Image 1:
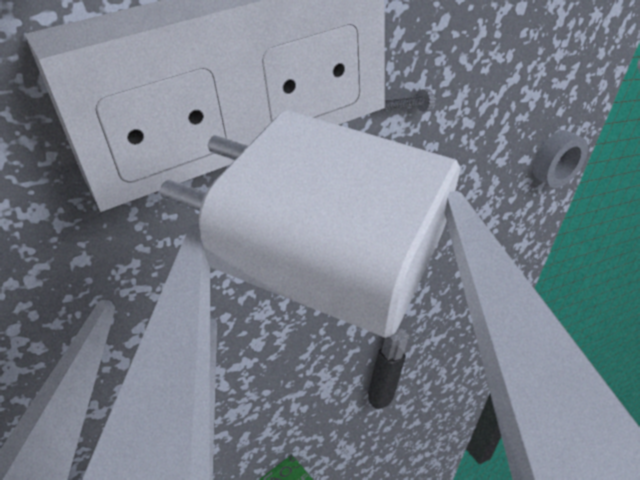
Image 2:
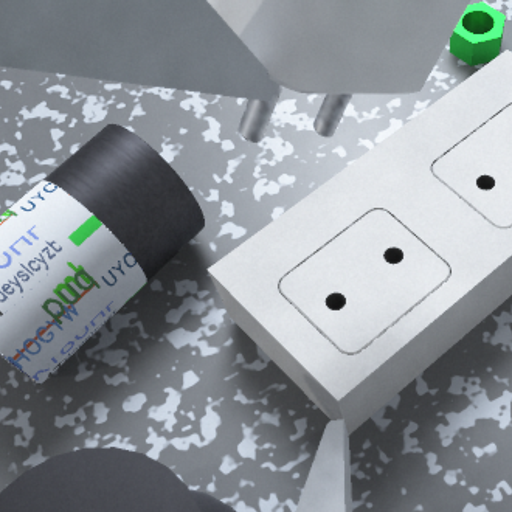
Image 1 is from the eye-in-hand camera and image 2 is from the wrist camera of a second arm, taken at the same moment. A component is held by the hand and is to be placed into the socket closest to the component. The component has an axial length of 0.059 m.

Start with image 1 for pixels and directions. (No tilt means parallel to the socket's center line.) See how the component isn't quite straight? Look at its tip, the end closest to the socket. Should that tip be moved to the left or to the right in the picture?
Right
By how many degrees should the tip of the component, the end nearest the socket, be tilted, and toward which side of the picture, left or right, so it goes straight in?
34° to the right
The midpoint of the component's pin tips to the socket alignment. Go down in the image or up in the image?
Down
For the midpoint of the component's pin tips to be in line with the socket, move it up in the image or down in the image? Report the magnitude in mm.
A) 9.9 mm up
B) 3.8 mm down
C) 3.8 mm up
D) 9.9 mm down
D
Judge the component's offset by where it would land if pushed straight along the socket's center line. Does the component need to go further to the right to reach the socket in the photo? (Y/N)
Y
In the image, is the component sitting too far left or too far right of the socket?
Left
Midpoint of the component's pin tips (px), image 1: (189, 164)
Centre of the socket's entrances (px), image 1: (166, 126)
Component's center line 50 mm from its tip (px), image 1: (388, 233)
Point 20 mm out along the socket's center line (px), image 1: (190, 155)
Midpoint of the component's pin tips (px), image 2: (287, 133)
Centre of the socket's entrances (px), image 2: (365, 278)
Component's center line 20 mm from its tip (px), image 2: (331, 30)
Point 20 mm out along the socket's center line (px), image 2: (358, 224)
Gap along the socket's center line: 41.8 mm
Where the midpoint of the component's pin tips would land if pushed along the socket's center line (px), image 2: (318, 266)
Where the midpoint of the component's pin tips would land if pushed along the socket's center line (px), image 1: (137, 100)
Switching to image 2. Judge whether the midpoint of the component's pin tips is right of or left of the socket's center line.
Left
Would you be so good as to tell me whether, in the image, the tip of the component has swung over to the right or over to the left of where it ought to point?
It has swung 32° over to the left.
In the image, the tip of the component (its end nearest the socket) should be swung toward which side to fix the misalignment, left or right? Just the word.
right
